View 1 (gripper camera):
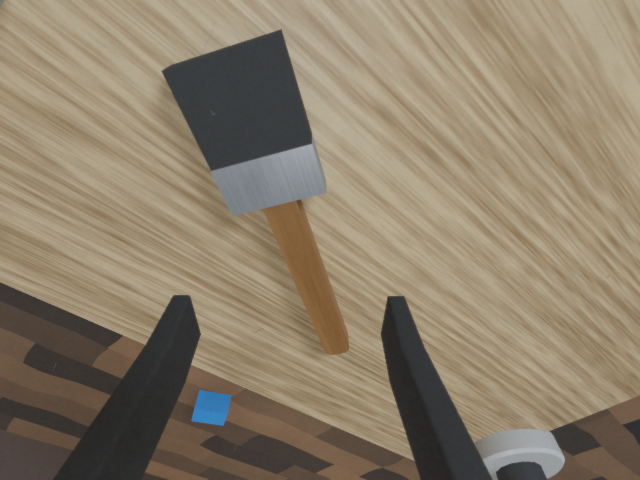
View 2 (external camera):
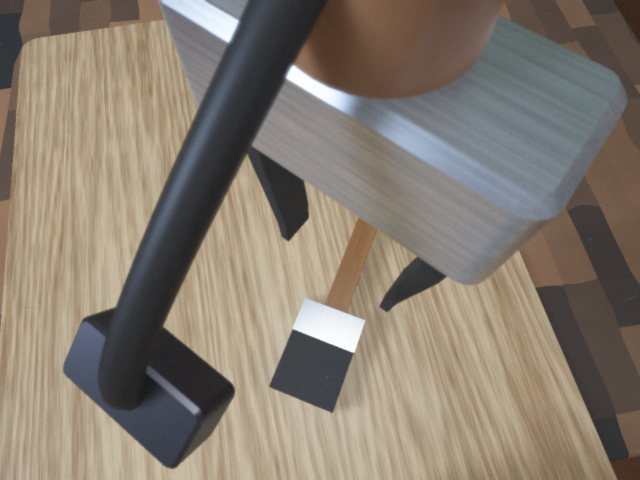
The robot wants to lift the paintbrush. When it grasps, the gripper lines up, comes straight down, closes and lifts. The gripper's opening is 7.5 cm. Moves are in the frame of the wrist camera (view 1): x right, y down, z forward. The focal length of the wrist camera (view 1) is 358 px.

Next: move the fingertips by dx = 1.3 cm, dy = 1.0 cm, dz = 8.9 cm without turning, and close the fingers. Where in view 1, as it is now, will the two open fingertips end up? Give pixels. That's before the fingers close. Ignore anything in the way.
(264, 301) and (379, 302)

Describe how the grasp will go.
It's held firmly, and lifts cleanly.
